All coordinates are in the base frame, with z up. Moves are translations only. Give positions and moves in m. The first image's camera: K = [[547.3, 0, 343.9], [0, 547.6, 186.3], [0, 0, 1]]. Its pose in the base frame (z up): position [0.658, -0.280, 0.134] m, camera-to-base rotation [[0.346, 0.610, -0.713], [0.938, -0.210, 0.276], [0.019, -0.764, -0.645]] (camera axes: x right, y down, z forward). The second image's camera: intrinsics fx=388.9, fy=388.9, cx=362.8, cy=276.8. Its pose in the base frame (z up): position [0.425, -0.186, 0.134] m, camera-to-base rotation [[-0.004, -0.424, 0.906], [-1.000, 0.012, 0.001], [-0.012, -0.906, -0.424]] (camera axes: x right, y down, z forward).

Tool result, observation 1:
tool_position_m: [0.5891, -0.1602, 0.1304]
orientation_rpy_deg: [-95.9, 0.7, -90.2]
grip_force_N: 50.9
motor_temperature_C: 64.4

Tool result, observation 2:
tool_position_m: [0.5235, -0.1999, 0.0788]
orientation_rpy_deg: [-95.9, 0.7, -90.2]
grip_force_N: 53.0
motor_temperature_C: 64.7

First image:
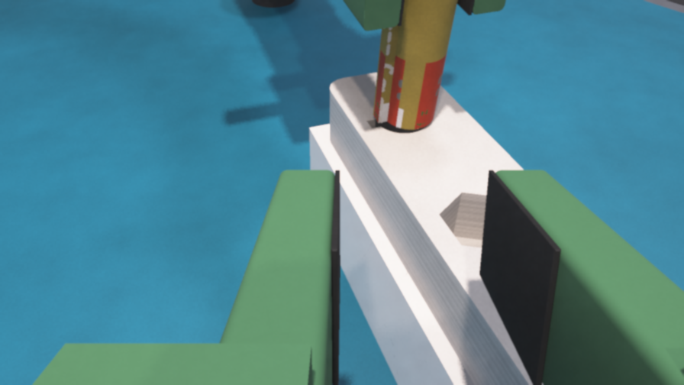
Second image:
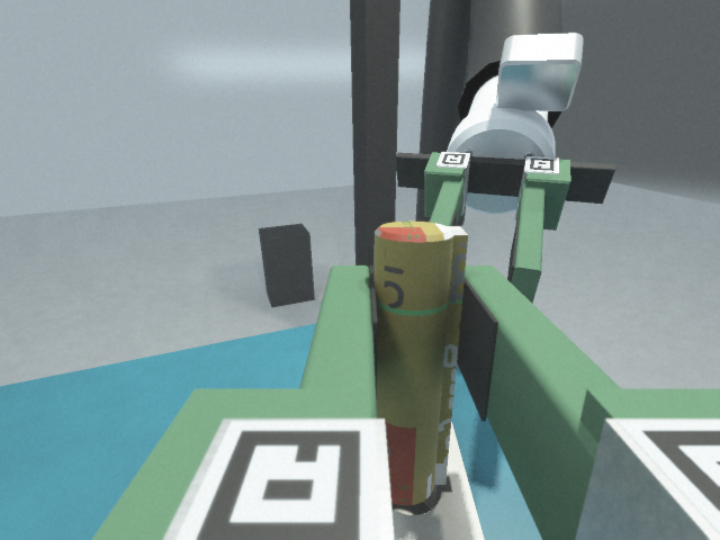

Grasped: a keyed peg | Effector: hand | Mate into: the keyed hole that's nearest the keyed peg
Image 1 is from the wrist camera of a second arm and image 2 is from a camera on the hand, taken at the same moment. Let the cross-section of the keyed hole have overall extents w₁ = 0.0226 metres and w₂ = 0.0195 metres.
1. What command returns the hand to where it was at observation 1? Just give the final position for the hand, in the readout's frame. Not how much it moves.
[0.5891, -0.1602, 0.1304]
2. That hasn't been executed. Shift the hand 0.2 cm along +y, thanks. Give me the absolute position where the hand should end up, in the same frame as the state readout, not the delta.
[0.5235, -0.1979, 0.0788]
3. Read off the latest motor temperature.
64.7 C
